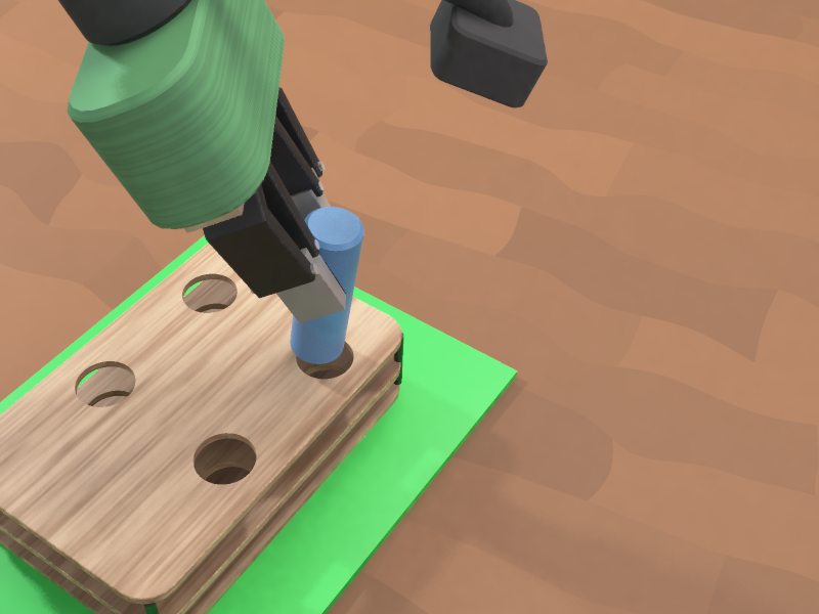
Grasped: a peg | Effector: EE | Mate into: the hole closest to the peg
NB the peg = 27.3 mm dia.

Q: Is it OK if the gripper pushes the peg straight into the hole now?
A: No. Swing the peg's rear end 6.7° left and 3.8° farther from the camera, pivoting on its tip. Move the peg 4 mm right and 1 mm closer to the camera. Then push it straight in.

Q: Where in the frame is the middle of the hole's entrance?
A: [324, 356]

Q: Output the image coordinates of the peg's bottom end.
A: [316, 344]

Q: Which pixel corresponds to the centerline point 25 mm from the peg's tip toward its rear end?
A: [321, 313]

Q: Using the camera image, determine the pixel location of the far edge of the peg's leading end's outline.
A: [316, 326]

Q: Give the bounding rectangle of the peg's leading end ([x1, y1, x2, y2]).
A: [293, 326, 339, 363]

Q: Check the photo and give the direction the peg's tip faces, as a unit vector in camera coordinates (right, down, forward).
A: [-0.15, 0.64, 0.75]

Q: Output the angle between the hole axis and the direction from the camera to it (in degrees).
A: 40.8

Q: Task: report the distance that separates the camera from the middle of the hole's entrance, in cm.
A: 55.2 cm

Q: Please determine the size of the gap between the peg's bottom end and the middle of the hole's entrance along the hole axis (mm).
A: 8

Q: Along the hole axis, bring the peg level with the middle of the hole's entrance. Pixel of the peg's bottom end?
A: [317, 355]
